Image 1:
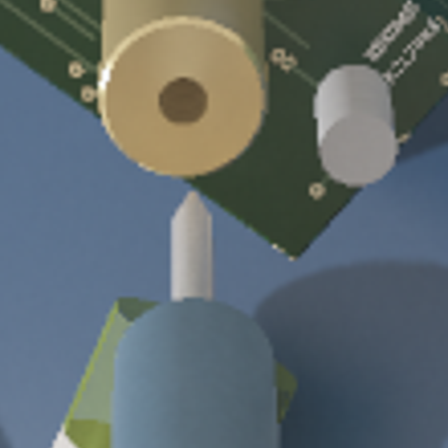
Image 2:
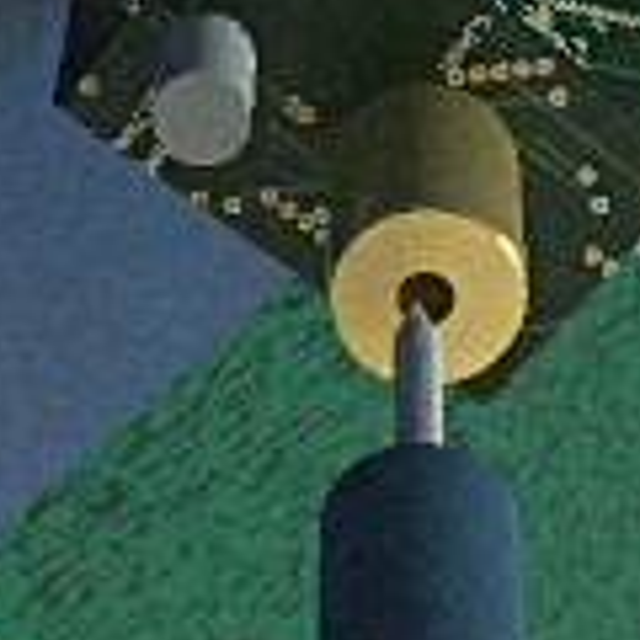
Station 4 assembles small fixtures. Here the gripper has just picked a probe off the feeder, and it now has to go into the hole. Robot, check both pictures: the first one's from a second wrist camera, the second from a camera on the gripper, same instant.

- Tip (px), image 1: [192, 193]
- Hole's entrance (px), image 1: [183, 101]
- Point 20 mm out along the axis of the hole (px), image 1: [184, 235]
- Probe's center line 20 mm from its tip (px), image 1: [194, 336]
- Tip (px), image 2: [416, 305]
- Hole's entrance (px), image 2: [425, 299]
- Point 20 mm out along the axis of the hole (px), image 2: [428, 472]
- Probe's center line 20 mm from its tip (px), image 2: [418, 487]
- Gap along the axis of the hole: 7.2 mm
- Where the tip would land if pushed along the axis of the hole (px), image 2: [415, 245]
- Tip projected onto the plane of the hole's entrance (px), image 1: [192, 146]
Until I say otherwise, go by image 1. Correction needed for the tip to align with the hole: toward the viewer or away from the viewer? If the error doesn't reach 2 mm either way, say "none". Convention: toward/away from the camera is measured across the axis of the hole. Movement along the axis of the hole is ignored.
Toward
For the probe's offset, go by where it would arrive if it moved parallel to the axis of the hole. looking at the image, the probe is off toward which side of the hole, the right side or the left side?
the right side
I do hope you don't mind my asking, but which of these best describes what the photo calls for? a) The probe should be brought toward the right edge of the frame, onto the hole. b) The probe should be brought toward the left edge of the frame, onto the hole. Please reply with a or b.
b
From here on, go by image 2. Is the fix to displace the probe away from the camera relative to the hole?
Yes
